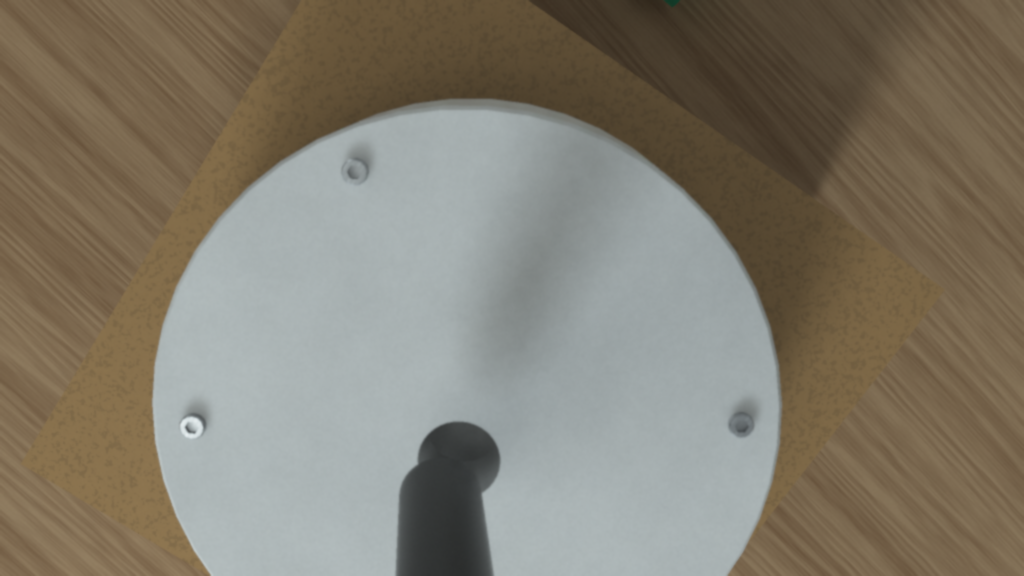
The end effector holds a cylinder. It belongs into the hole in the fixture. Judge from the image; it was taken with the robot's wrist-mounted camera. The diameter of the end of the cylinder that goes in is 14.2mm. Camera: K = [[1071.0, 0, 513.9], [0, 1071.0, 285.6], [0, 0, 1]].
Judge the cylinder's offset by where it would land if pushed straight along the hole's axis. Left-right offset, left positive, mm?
2.4 mm
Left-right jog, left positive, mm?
-2.4 mm
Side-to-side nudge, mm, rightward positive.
2.4 mm
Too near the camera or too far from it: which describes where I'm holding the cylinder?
Too far from it.
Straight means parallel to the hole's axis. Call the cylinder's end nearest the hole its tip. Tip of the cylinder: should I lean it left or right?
Right.
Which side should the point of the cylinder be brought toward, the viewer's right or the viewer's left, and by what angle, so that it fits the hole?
The viewer's right, 5°
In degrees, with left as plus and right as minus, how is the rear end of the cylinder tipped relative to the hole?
-5°
